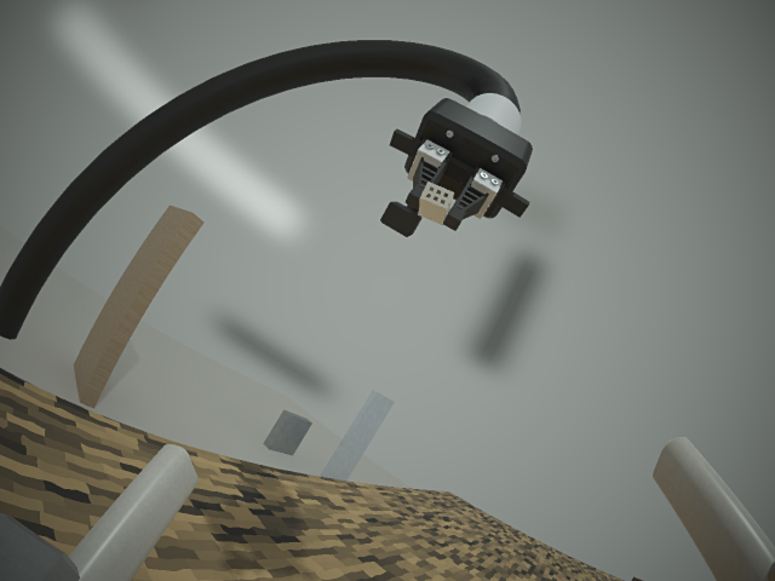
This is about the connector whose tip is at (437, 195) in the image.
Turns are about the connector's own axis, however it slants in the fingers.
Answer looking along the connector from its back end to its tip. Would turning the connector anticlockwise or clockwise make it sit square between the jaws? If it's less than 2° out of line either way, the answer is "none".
Anticlockwise
